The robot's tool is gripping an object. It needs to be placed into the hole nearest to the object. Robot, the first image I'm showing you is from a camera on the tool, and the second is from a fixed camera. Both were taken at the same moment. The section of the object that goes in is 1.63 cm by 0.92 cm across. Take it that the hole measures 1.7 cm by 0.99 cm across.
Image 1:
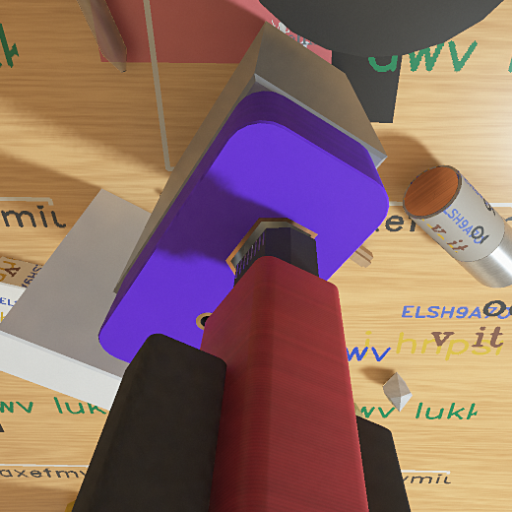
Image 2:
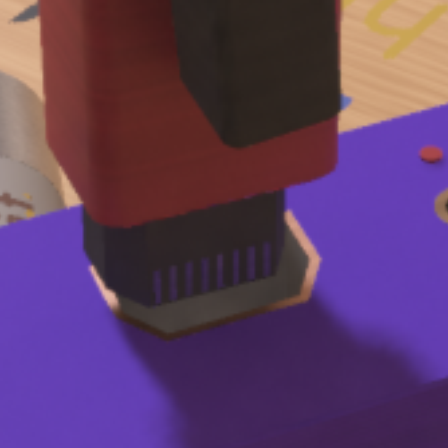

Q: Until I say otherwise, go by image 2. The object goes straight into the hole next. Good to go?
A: Not yet. Tilt the object's back end 3° left and 2° toward the camera, pivoting on its tip. Shift the object 1.7 mm right. Then guide it straight in.
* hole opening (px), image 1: (266, 252)
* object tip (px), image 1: (271, 255)
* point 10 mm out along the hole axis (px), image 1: (264, 292)
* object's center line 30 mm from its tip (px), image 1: (263, 436)
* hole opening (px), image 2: (213, 279)
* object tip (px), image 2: (192, 262)
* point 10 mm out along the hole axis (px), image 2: (207, 188)
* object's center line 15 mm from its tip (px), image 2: (190, 117)
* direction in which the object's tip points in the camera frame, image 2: [0.02, 0.82, 0.57]
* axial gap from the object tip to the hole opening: 2.4 mm
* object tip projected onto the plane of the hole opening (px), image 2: (193, 283)
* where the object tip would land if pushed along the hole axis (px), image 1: (272, 247)
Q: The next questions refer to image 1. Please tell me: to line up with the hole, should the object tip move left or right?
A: left
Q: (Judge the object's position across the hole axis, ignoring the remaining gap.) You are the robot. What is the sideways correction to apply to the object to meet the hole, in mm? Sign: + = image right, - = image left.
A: -1.0 mm
